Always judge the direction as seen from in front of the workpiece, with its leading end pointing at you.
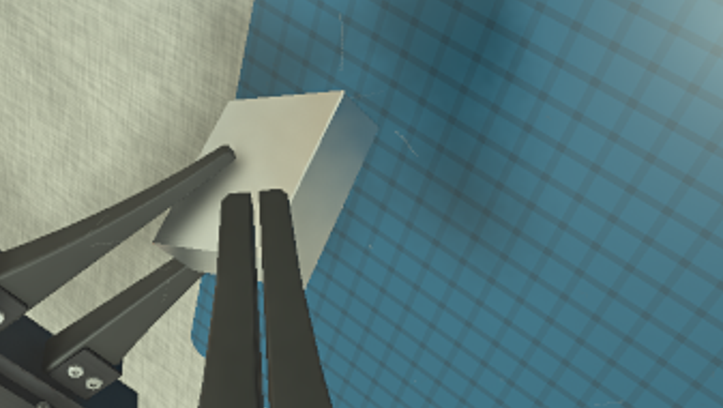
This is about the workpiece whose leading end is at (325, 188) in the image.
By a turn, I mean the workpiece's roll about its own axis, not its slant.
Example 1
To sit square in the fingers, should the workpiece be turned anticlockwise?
No
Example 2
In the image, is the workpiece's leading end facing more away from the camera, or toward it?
Toward
